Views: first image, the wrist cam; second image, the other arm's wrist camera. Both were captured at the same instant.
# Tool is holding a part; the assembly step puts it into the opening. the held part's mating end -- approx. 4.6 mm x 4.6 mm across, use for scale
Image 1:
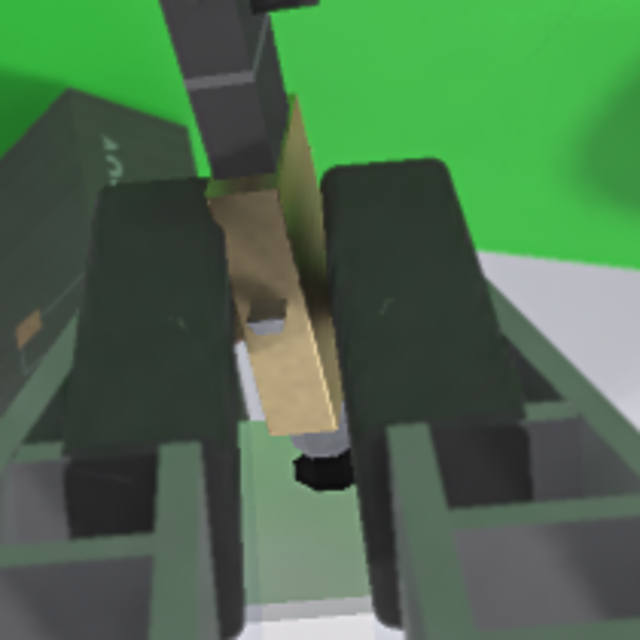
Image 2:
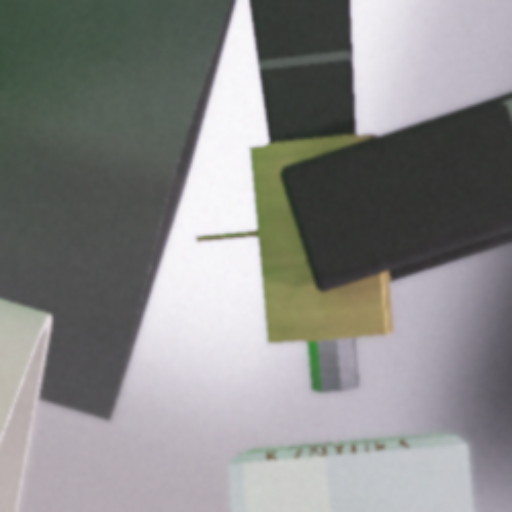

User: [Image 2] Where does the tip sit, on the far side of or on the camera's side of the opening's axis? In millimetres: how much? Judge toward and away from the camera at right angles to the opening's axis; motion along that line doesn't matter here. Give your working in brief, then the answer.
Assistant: Image 2: tip at (335, 389), opening at (308, 445)
Image 1: tip at (327, 436), opening at (329, 467)
Let g be the gap along the axis, d the offset away from image 2's camera, and s the offset to the right in image 2
s ≈ 3.2 mm
In image 2 it looks 5.3 mm out along the axis: 1.0 g + 0.02 d = 5.3
In image 1 it looks 0.0 mm across the axis (right is positive): 1.0 d + 0.03 s = 0.0
Solving: g = 5.3 mm, d = -0.1 mm
Answer: 0.1 mm to the camera's side

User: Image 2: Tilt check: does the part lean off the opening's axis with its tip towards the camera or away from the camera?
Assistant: Away
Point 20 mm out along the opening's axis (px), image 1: (311, 234)
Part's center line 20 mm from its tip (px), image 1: (266, 199)
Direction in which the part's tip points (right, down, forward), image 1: [0.23, 0.88, 0.42]
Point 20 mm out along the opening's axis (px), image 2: (290, 244)
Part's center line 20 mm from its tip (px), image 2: (317, 185)
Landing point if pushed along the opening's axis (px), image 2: (340, 442)
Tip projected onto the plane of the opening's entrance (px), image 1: (331, 496)

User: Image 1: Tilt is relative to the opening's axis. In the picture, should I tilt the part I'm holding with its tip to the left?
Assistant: Yes
